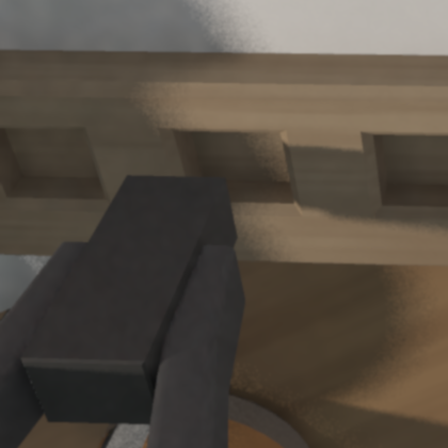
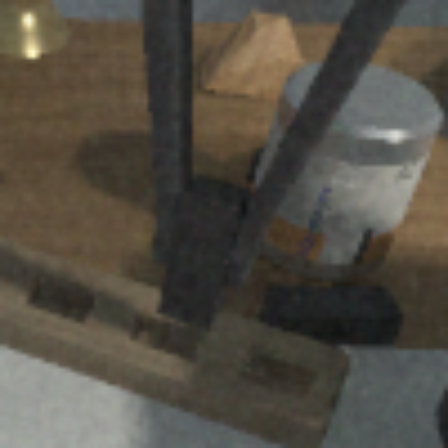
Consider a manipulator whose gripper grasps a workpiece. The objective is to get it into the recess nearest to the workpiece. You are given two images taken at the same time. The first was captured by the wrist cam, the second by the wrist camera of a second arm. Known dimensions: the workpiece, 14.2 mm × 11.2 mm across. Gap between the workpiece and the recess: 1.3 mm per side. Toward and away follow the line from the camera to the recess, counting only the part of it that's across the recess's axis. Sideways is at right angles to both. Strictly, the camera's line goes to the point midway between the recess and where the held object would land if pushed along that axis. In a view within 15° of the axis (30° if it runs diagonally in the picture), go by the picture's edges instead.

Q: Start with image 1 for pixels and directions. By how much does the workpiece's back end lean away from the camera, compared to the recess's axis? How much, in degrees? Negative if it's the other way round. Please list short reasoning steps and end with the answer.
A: Tip at (184, 205)
30 mm back along its center line: (111, 357)
If it were straight, that would be at (102, 357)
The difference has a component of 3.3 px nearer to the camera
At about 5.24 px/mm, that's 3.3 / 5.24 = 0.6 mm
Its back end leans asin(0.6 / 30) = 1° that way, so its tip points further from the camera
Final answer: -1
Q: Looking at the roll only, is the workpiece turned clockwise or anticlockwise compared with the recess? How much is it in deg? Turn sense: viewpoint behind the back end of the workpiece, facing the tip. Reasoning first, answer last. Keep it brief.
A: Across its tip, its midline runs from (136, 204) to (232, 206)
Matched to the recess, that would run from (136, 205) to (232, 205)
So it's rolled about 2° clockwise
Final answer: 2 degrees clockwise
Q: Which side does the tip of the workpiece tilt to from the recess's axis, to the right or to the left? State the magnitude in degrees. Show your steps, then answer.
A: Tip at (184, 205)
30 mm back along its center line: (111, 357)
If it were straight, that would be at (102, 357)
The difference has a component of 7.5 px to the right
At about 8.59 px/mm, that's 7.5 / 8.59 = 0.9 mm
Its back end leans asin(0.9 / 30) = 2° that way, so its tip points to the left
Final answer: 2 degrees left
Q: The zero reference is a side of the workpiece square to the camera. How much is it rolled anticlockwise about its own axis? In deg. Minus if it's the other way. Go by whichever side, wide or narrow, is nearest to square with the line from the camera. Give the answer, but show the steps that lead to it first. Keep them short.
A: Across its tip, its midline runs from (136, 204) to (232, 206)
Square to the camera, that would run from (137, 185) to (229, 224)
So it's rolled about 29° anticlockwise
Final answer: 29
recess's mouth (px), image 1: (232, 173)
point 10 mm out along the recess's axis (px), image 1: (212, 213)
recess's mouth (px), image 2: (168, 333)
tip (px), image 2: (189, 311)
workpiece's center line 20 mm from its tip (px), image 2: (204, 246)
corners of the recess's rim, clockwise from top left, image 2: (146, 310), (205, 329), (190, 357), (130, 336)
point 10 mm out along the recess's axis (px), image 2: (176, 303)
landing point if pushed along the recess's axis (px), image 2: (181, 340)
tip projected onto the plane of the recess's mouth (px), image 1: (205, 166)
